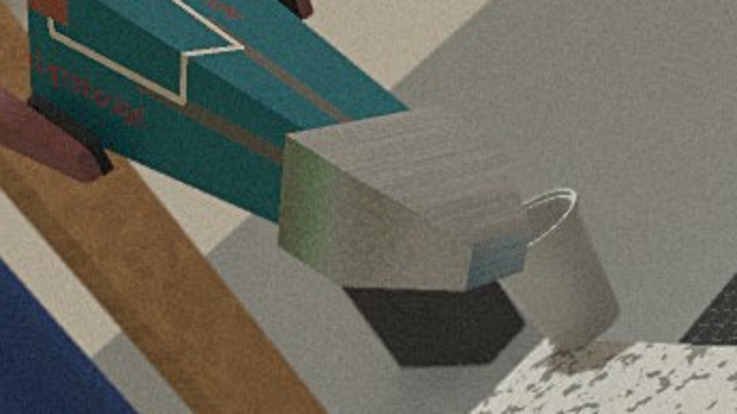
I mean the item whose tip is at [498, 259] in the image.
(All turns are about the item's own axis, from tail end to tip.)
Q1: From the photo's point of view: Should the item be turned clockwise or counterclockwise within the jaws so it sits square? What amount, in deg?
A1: 29° counterclockwise

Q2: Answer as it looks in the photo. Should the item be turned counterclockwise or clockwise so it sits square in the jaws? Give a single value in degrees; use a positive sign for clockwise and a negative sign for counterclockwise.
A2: -29
